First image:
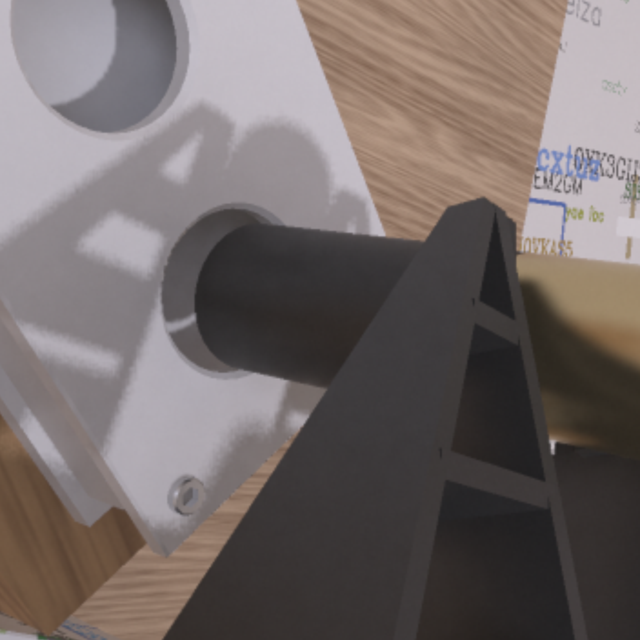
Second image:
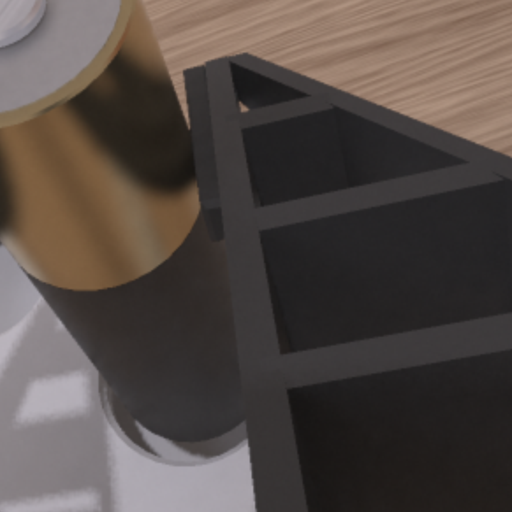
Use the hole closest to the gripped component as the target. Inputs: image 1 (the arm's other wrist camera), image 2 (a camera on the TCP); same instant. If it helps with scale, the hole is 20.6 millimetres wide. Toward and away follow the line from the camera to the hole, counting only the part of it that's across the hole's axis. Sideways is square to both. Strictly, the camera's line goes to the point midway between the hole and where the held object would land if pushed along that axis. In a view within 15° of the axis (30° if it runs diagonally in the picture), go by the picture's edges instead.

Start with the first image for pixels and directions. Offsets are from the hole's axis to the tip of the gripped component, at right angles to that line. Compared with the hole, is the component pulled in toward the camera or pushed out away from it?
Pushed out
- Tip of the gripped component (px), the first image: (254, 296)
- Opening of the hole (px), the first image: (237, 291)
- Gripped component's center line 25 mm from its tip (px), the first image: (406, 321)
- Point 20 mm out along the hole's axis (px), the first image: (354, 310)
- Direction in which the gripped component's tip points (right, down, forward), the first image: [-0.83, -0.12, 0.54]
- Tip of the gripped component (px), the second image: (191, 366)
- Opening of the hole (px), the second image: (187, 373)
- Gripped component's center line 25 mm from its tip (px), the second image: (142, 274)
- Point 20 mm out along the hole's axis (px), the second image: (149, 304)
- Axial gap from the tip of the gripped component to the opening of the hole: 2.1 mm
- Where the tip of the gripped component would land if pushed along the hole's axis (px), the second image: (194, 372)
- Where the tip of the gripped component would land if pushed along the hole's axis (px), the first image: (243, 294)

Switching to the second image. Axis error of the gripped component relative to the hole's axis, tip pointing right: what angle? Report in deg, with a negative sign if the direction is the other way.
0.1
